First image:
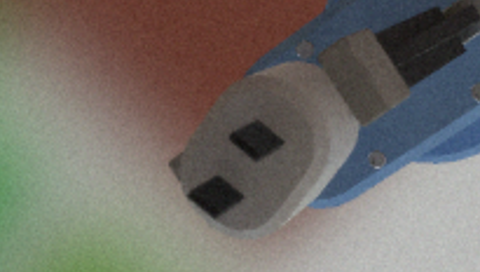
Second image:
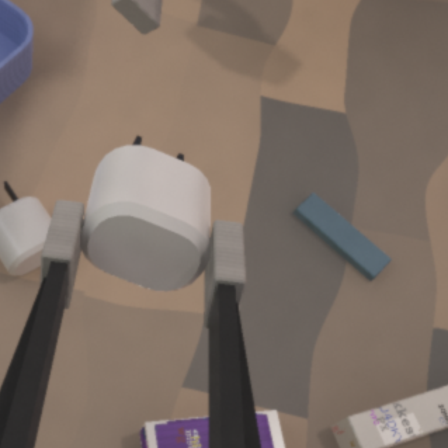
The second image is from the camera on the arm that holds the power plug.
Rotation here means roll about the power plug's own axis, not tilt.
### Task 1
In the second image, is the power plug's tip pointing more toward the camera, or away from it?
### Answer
away
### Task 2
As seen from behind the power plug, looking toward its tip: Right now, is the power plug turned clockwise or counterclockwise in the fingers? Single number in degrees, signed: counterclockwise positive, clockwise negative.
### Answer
-18
